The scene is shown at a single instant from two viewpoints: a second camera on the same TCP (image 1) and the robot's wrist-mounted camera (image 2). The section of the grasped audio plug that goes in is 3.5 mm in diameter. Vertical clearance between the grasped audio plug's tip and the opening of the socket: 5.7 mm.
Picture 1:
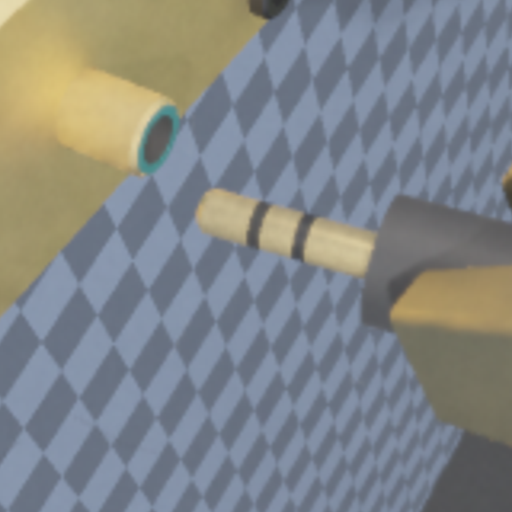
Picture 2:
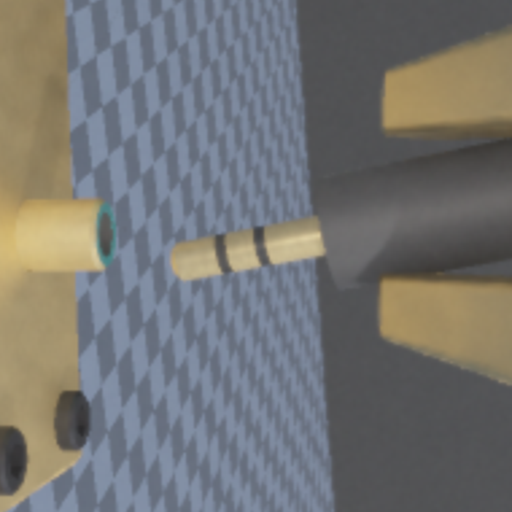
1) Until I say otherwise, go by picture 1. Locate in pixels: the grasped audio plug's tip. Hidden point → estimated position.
[202, 209]

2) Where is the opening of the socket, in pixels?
[158, 139]

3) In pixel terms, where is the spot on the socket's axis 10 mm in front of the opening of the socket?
[270, 186]

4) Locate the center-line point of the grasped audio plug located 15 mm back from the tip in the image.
[395, 263]

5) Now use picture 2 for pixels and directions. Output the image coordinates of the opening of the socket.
[105, 234]

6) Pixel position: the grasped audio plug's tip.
[175, 262]

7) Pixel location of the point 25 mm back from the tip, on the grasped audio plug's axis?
[459, 208]

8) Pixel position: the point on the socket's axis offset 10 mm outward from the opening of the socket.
[215, 232]

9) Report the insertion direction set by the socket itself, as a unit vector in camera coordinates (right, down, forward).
[-0.95, 0.02, 0.31]

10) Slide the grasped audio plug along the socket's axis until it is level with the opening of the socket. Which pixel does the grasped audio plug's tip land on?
[114, 263]

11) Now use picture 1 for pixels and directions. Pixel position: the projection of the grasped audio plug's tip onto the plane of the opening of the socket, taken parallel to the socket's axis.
[140, 182]

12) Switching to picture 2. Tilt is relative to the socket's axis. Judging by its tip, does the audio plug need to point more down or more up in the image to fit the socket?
up

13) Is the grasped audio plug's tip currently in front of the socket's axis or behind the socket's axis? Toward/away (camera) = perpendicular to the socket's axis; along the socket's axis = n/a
behind

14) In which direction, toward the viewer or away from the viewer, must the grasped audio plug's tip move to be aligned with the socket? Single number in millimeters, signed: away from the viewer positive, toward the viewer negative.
-2

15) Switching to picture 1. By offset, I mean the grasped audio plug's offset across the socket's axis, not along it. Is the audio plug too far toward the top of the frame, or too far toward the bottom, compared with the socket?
Too far toward the bottom

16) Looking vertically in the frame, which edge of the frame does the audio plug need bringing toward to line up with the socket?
The top edge
